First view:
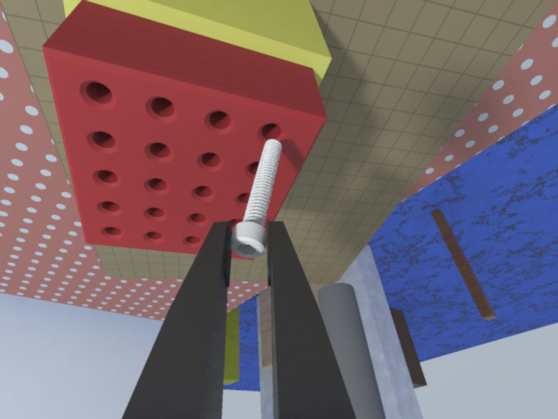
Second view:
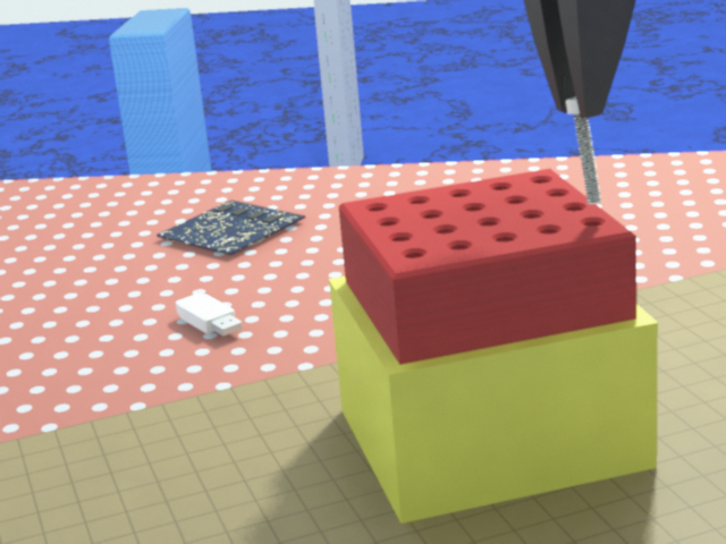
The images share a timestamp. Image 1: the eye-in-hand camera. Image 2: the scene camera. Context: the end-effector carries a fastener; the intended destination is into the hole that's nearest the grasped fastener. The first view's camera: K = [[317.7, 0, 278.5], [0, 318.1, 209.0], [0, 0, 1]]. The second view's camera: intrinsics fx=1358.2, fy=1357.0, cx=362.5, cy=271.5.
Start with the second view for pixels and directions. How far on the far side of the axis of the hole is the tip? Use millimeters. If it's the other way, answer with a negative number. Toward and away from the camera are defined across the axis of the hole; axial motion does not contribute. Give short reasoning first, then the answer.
The second view: tip at [594, 203], hole at [592, 221]
The first view: tip at [273, 145], hole at [271, 134]
Let g be the gap along the axis, d the offset away from the second view's camera, and s the offset to the right in the second view
s ≈ 0.8 mm
In the second view it looks 7.3 mm out along the axis: 0.93 g + 0.37 d = 7.3
In the first view it looks 3.9 mm out along the axis: 0.61 g - 0.57 d - 0.55 s = 3.9
Solving: g = 7.6 mm, d = 0.6 mm
Answer: 0.6
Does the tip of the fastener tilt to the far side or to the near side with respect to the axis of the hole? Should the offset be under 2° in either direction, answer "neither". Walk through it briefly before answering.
If it were straight, the fastener would be seen about 69° from end-on
It's seen about 80° from end-on
Its tail end leans 80 - 69 = 11° to the far side, so its tip points to the near side
Answer: near side
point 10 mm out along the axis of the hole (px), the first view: [273, 152]
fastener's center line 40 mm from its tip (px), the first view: [248, 242]
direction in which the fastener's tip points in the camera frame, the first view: [0.15, -0.76, 0.64]
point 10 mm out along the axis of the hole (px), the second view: [592, 198]
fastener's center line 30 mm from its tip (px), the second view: [582, 128]
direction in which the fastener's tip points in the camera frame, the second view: [0.19, 0.96, 0.19]
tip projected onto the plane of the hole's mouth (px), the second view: [594, 221]
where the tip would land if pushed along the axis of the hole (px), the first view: [271, 131]
